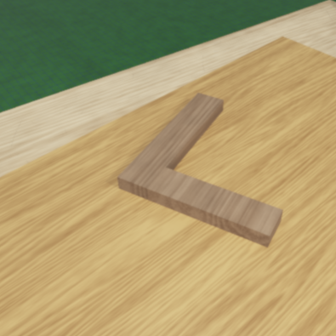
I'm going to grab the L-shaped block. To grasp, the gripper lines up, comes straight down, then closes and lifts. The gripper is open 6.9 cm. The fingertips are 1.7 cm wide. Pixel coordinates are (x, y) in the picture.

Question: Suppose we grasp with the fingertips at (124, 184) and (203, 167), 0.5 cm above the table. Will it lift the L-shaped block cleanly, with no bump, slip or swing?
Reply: No.
